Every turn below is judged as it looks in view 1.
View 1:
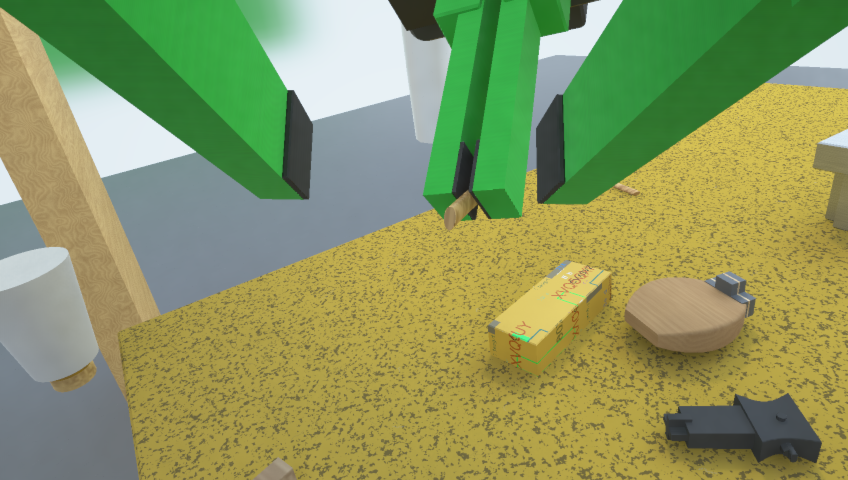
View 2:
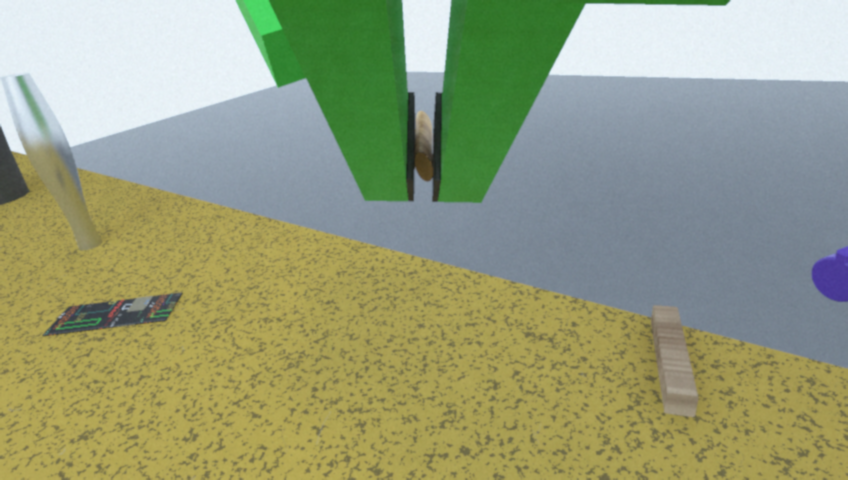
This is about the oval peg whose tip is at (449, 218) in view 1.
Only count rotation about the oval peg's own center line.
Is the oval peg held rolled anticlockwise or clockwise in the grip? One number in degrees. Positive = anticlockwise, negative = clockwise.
-17.6
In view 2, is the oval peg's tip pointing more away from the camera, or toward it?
Away
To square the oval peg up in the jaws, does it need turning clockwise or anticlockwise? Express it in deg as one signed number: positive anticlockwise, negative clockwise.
17.6
